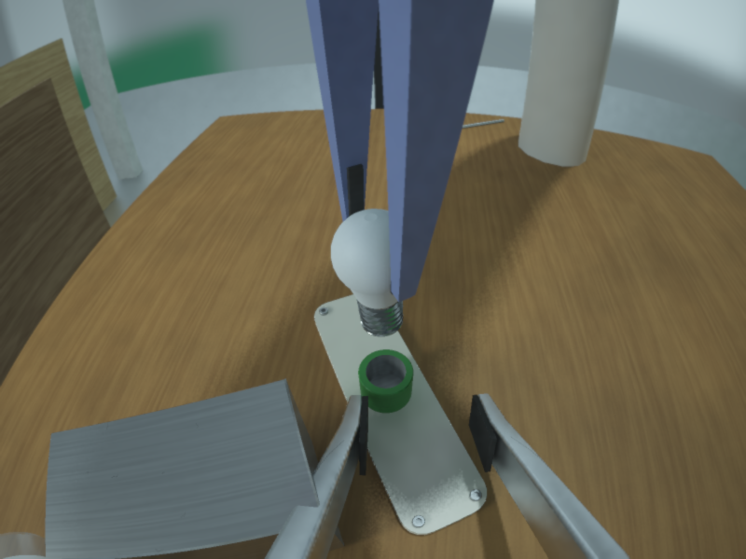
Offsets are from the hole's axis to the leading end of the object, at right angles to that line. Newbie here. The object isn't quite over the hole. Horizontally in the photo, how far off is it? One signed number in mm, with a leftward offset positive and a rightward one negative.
+1 mm

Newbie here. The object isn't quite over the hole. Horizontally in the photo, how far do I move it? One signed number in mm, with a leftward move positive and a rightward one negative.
-1 mm

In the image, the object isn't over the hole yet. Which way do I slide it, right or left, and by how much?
Right, 1 mm

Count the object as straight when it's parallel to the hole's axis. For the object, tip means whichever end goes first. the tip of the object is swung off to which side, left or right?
right
